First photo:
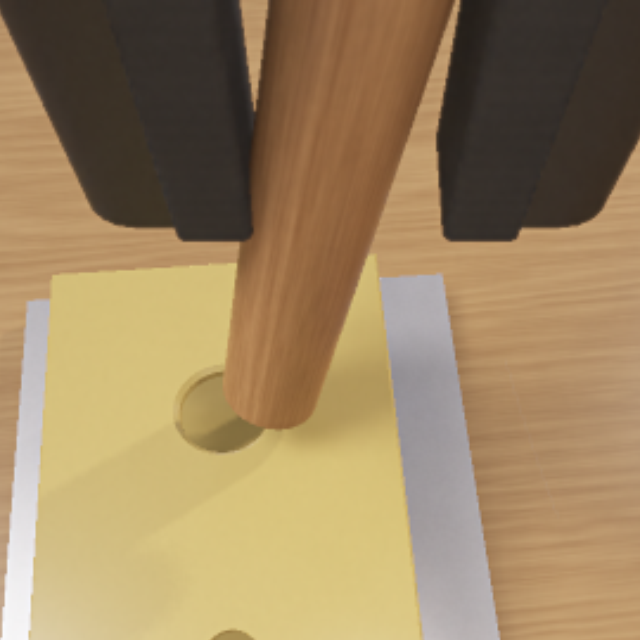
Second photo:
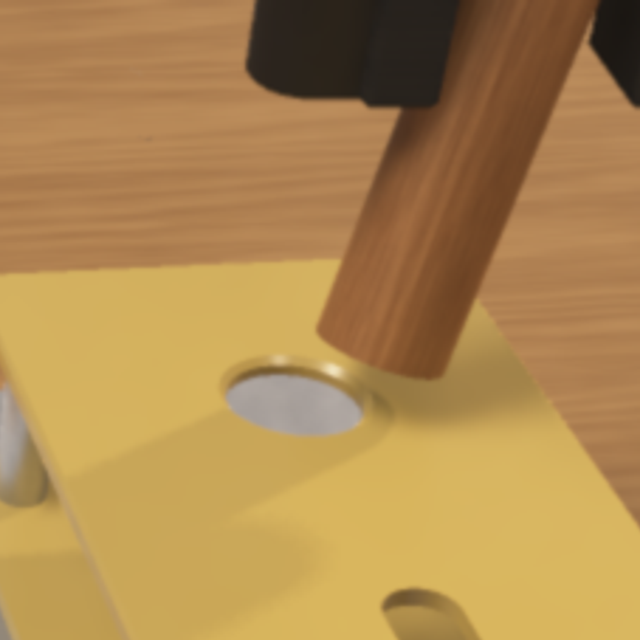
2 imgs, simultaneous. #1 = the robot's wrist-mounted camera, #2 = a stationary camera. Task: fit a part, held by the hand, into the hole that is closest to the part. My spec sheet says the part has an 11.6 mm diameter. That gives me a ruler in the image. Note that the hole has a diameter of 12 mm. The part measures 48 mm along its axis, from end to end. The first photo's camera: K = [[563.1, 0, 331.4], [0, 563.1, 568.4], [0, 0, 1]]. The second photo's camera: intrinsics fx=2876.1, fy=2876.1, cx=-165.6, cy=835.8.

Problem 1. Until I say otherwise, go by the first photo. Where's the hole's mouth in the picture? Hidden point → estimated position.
(223, 408)
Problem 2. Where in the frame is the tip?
(270, 391)
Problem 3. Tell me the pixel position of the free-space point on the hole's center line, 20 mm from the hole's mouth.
(185, 295)
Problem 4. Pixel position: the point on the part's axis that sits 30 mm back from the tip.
(333, 118)
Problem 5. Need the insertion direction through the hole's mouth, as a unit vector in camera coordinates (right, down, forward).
[0.00, 0.26, 0.96]
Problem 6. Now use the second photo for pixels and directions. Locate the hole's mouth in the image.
(295, 394)
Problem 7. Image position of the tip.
(379, 350)
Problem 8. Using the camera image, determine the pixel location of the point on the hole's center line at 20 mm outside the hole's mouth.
(334, 181)
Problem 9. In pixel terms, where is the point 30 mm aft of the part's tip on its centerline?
(517, 6)
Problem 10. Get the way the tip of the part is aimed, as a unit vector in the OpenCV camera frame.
[-0.28, 0.84, 0.45]
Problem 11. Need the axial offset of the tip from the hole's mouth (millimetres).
4.4 mm
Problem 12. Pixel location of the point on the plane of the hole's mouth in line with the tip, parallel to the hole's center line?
(370, 395)
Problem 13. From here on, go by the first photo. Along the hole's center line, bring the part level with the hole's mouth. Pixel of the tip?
(274, 410)
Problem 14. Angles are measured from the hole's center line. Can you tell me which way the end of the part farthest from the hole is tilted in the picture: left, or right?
Right
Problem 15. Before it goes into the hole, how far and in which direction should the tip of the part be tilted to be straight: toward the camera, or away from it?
6° away from the camera
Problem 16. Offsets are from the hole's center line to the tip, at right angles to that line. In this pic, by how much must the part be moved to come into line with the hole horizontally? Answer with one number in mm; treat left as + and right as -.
+6.3 mm
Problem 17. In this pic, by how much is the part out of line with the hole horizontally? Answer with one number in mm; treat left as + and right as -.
-6.3 mm
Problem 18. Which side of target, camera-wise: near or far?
Near.
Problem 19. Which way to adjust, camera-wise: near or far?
Far.
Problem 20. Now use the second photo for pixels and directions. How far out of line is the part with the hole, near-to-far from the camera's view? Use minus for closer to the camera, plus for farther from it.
+1.9 mm
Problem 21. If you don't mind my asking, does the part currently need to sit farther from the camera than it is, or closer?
closer
